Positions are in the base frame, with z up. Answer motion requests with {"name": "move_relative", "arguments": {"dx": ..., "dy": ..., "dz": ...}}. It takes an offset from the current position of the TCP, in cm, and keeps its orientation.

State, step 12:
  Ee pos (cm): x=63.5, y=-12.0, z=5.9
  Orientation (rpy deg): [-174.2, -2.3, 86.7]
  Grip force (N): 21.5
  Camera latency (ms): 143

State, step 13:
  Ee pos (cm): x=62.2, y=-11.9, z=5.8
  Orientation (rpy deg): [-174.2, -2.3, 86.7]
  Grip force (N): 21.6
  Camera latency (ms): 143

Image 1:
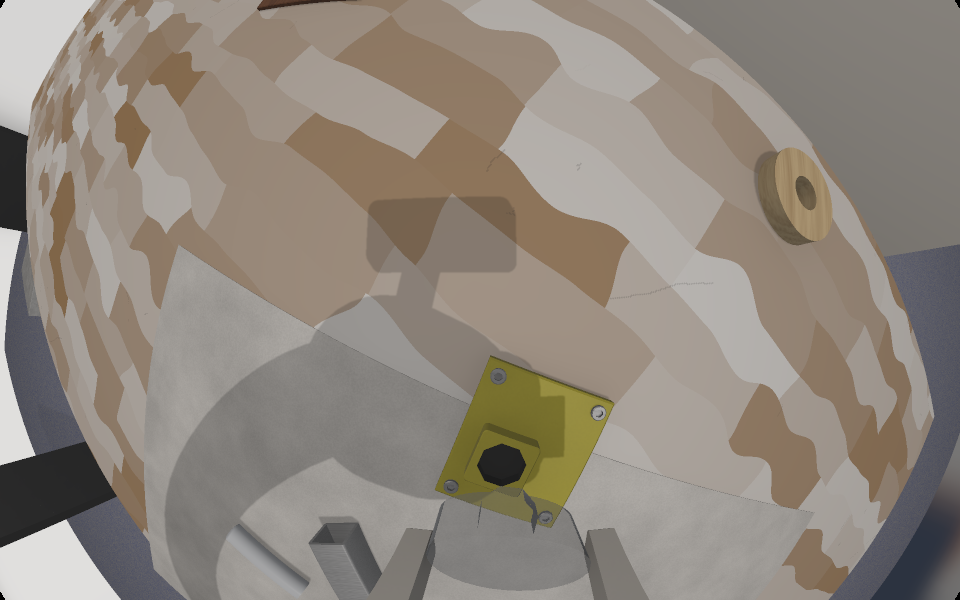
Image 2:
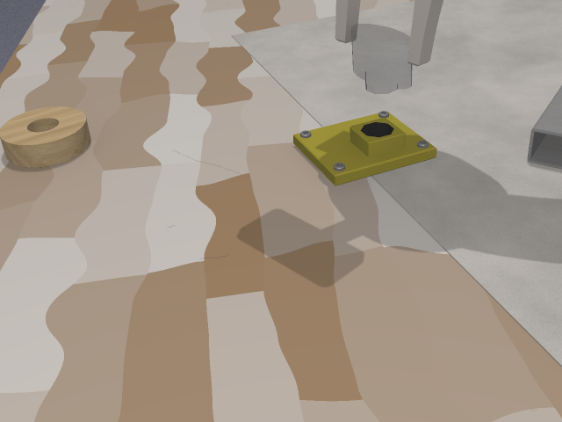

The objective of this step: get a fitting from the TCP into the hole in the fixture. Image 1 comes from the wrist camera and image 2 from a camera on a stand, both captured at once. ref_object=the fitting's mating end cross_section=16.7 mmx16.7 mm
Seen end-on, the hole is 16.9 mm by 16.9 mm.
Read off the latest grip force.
21.6 N
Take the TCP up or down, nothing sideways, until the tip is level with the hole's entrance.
{"name": "move_relative", "arguments": {"dx": 0.0, "dy": 0.0, "dz": -2.2}}
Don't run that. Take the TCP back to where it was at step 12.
{"name": "move_relative", "arguments": {"dx": 1.3, "dy": -0.1, "dz": 0.1}}
